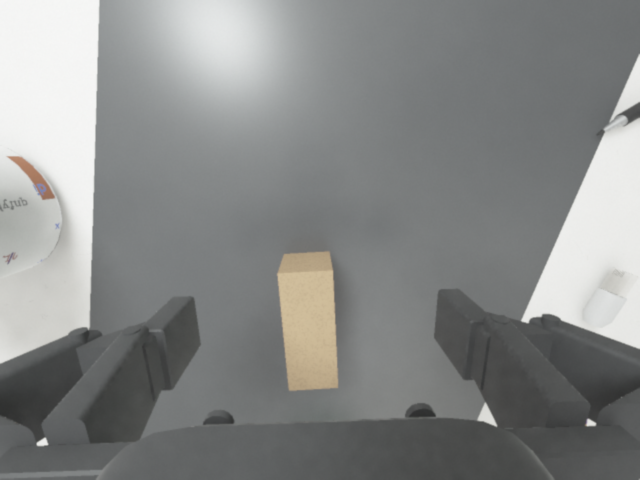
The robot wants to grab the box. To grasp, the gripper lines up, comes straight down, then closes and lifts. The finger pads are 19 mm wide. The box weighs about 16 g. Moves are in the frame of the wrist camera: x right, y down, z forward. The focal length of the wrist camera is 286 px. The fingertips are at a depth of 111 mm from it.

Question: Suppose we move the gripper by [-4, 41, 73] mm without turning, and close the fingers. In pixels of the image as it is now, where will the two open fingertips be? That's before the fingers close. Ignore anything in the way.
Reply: [241, 353] and [384, 349]

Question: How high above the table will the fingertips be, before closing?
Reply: 9 mm

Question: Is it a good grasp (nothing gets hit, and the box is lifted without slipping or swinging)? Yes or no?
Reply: Yes

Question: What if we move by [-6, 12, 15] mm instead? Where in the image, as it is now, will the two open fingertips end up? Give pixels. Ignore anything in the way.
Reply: [198, 338] and [407, 332]
